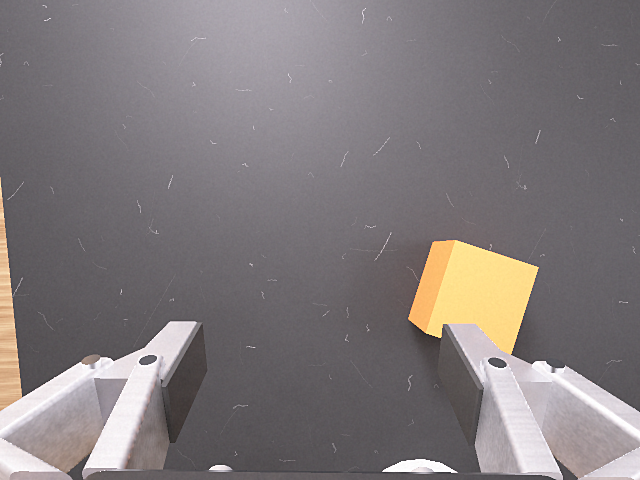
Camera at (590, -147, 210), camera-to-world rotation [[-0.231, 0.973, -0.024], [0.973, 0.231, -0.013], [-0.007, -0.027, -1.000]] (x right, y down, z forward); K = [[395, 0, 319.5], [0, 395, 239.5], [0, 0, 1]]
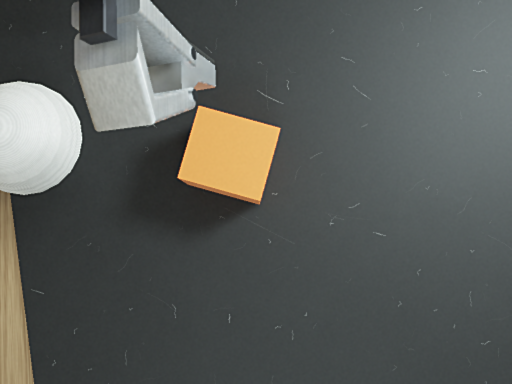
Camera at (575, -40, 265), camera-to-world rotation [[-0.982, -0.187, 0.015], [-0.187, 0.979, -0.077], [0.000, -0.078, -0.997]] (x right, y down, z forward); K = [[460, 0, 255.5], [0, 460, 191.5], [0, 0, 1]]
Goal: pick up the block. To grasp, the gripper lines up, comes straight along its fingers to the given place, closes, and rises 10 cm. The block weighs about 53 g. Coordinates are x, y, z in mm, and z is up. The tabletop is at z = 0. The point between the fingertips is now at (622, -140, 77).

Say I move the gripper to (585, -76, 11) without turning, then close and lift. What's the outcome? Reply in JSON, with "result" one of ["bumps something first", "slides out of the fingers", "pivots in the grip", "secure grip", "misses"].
{"result": "secure grip"}

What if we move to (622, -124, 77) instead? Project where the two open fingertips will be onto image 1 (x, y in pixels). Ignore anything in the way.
(253, 358) and (488, 359)

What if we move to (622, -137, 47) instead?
(233, 331) and (424, 333)

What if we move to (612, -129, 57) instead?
(255, 316) and (458, 318)

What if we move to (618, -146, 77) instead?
(191, 330) and (425, 332)

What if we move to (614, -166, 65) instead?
(151, 301) and (364, 303)

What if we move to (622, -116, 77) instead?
(275, 363) and (510, 365)
